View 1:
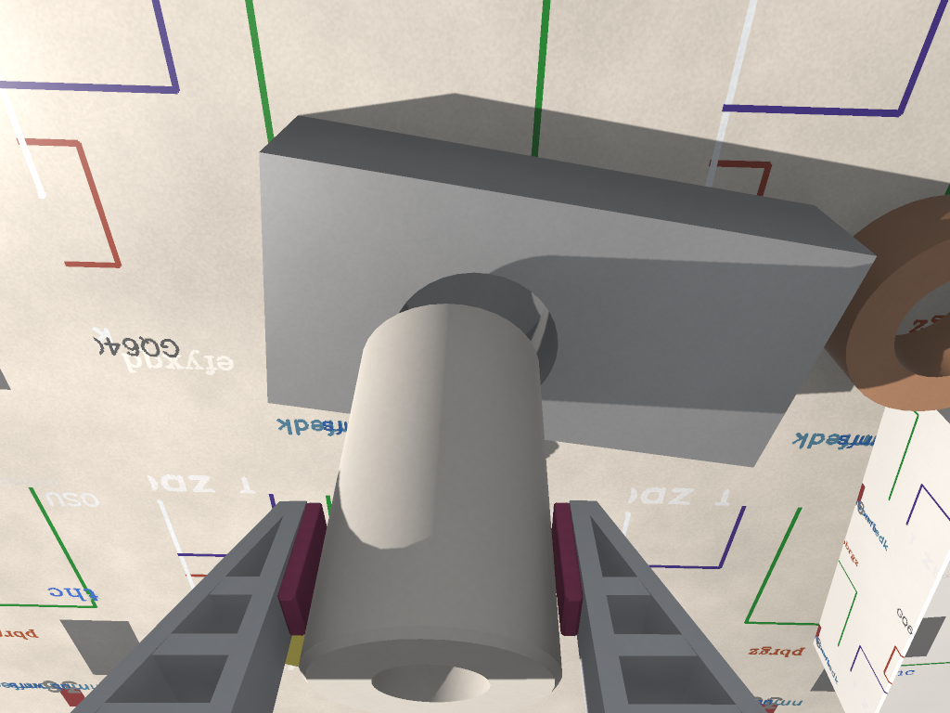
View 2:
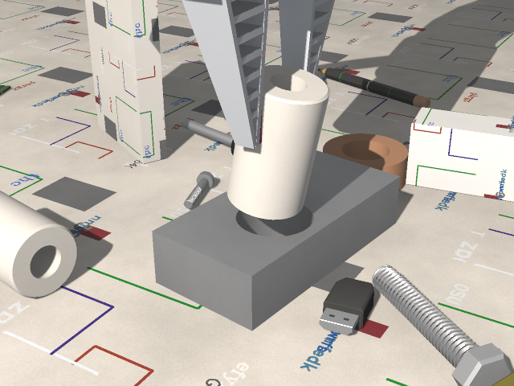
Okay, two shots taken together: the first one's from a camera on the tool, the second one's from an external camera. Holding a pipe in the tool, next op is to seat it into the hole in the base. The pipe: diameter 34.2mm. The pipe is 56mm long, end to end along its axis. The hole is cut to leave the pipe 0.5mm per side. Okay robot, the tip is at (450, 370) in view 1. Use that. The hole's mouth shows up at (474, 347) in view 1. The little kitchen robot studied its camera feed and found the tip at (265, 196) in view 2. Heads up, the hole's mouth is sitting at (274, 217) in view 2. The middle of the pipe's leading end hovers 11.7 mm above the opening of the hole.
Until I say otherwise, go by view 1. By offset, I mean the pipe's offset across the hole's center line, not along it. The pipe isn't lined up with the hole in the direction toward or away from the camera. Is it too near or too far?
Too near
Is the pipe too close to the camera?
Yes.
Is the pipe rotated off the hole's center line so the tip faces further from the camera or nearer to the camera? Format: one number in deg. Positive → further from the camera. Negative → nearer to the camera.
-11.3
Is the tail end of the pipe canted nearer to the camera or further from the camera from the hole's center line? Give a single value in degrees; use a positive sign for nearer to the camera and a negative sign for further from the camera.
-11.3
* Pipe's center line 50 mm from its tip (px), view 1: (433, 638)
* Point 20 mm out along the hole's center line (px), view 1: (473, 407)
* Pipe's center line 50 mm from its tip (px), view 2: (286, 95)
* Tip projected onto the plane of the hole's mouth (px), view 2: (265, 220)
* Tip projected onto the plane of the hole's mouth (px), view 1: (453, 338)
